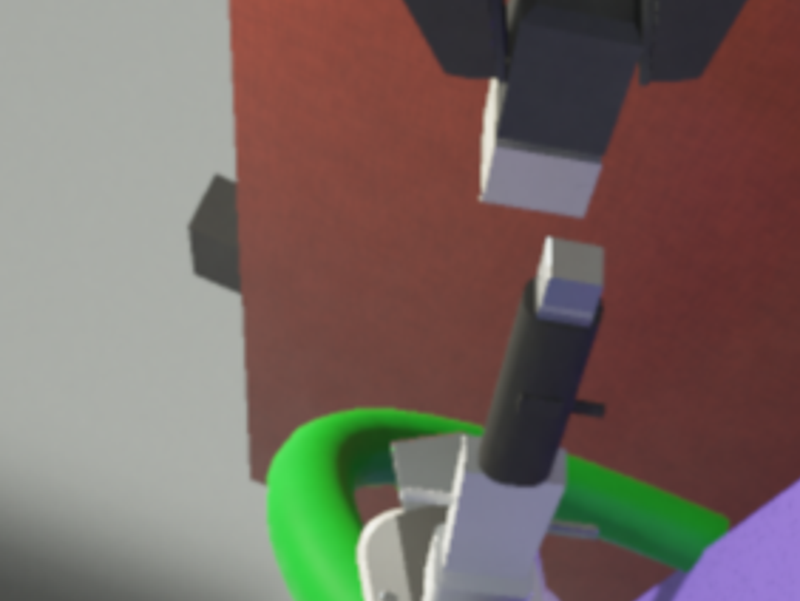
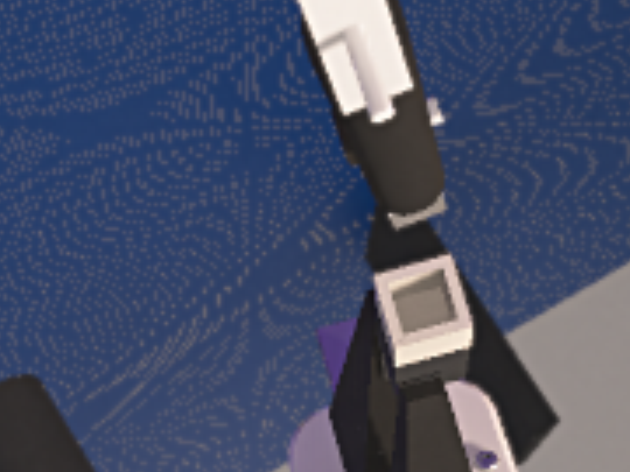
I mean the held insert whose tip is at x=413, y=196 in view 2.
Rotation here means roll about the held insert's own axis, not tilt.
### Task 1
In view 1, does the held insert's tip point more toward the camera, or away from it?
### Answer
toward

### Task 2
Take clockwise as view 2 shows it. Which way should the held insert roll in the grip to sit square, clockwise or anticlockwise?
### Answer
clockwise
